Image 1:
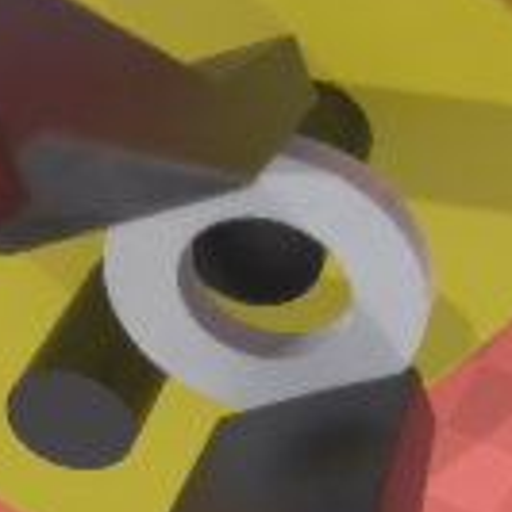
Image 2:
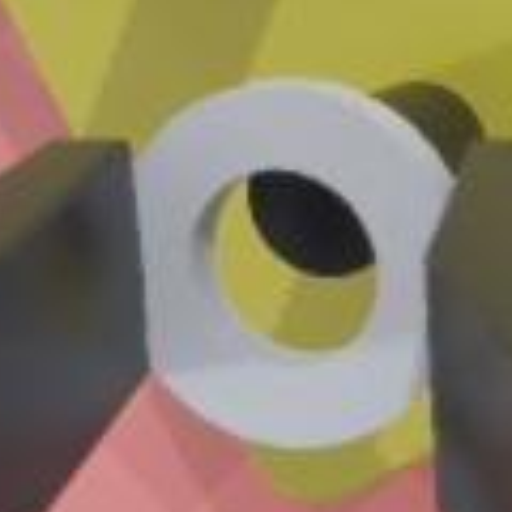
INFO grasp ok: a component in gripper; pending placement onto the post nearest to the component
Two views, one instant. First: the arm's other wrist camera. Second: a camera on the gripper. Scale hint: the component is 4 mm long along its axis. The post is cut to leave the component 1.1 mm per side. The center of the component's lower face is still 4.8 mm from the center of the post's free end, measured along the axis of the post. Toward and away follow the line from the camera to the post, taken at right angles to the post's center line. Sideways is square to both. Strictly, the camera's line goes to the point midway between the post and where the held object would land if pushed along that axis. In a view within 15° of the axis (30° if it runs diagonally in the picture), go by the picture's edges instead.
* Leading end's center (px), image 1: [277, 264]
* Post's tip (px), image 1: [252, 248]
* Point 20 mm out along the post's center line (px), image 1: [190, 371]
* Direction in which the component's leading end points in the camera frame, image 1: [0.07, -0.51, 0.86]
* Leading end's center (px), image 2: [305, 256]
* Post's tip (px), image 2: [323, 196]
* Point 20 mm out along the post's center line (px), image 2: [216, 246]
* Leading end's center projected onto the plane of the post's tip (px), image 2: [328, 244]
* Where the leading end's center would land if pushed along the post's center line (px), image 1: [289, 237]
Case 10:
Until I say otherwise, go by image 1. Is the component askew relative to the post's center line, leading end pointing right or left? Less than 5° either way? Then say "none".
none
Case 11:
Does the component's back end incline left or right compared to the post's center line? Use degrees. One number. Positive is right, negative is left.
0
